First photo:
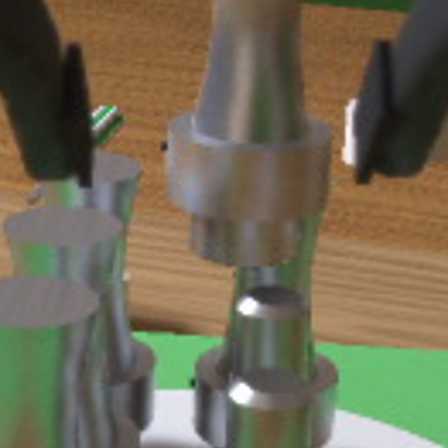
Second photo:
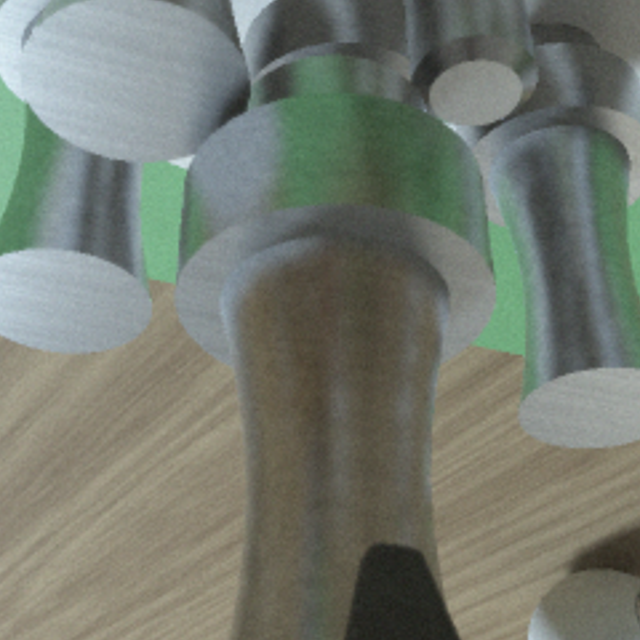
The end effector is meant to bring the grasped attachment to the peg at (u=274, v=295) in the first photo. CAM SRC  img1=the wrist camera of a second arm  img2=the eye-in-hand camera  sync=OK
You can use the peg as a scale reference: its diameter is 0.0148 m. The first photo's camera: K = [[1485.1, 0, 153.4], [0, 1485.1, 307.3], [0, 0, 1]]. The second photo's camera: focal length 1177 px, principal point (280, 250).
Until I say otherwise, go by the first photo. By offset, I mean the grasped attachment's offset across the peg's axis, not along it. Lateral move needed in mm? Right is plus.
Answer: 6.7 mm
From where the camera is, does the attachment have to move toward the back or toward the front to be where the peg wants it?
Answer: front
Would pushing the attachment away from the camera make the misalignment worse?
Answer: Yes
